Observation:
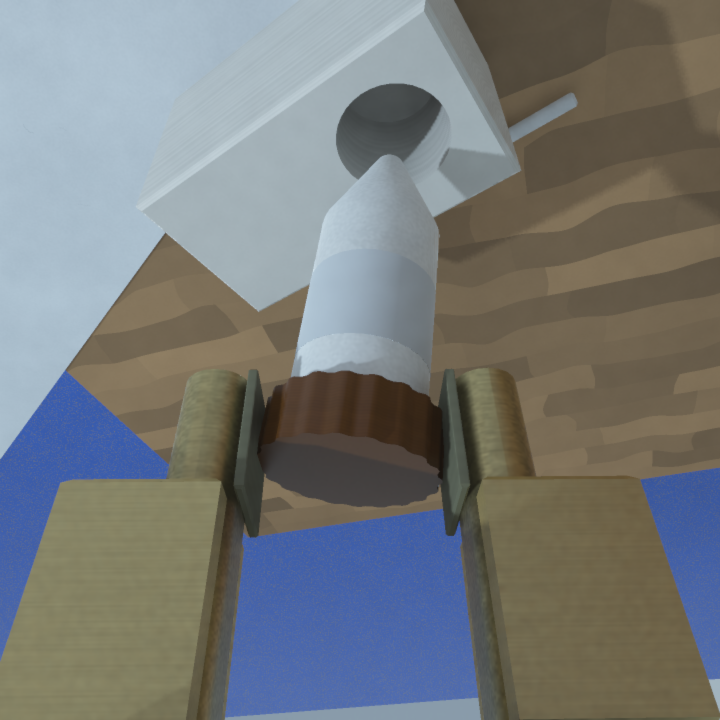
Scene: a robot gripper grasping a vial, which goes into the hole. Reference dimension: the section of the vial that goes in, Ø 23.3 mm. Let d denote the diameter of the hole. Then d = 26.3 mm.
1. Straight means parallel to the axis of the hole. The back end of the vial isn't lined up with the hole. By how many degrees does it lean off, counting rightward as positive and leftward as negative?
-8°
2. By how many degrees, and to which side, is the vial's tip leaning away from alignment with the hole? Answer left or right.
8 degrees, right
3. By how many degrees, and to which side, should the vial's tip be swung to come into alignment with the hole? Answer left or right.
8 degrees, left
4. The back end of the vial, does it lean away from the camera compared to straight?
Yes
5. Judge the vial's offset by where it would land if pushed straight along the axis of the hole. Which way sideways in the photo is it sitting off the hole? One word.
left
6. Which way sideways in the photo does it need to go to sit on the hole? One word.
right
